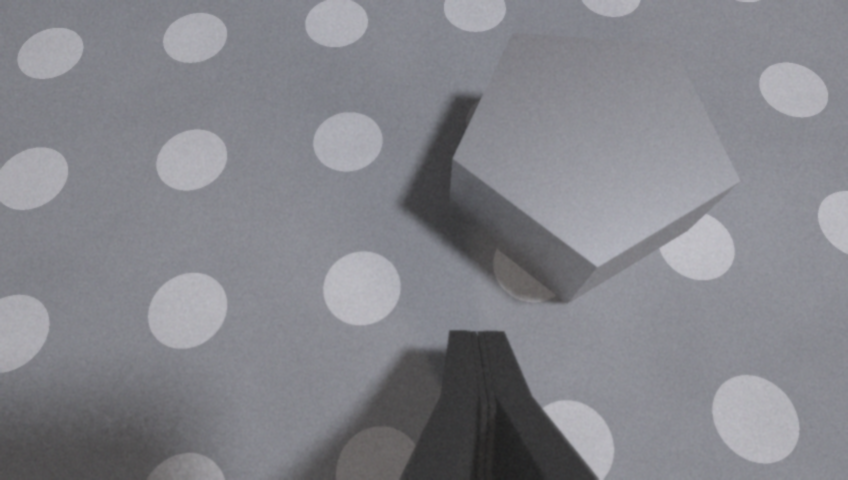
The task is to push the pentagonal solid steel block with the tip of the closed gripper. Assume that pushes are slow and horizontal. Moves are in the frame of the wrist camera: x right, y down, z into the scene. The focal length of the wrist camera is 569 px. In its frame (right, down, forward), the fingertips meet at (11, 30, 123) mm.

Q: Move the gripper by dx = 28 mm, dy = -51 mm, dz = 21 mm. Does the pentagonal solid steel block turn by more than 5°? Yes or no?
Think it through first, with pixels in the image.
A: The push goes from (474, 378) to (579, 157).
In the image, it goes mostly up.
The center of mass is at (579, 161).
The push's line passes through the center of mass.
Pushing up, through the center of mass, slides it with almost no turn.
Answer: No
